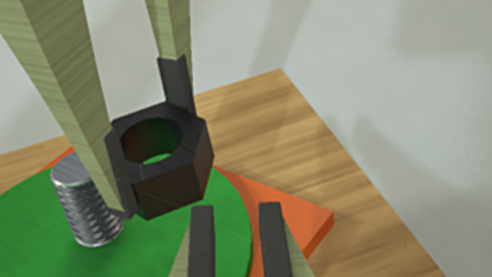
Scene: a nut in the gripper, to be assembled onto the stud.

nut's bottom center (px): (162, 176)
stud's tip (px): (76, 166)
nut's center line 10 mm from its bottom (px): (155, 155)
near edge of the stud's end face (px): (80, 181)
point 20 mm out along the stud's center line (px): (60, 121)
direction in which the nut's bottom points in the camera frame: [0.18, 0.79, 0.58]
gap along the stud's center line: 2 mm
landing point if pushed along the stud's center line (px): (163, 181)
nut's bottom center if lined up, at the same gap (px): (75, 162)
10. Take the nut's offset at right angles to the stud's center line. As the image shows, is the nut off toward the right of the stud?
Yes
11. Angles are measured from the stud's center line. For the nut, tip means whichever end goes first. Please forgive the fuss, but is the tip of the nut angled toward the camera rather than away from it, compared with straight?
No
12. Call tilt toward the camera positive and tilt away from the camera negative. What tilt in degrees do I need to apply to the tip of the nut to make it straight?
+5°
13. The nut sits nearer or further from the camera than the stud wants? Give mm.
Nearer, 24 mm.
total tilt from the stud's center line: 6°
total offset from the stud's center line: 36 mm
